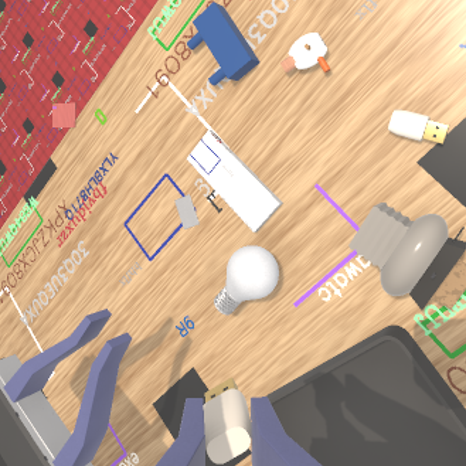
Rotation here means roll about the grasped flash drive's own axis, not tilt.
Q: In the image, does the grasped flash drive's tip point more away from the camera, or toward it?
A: Away
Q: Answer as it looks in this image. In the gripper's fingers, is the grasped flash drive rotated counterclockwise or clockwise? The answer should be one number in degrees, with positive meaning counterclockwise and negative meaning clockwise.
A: 29
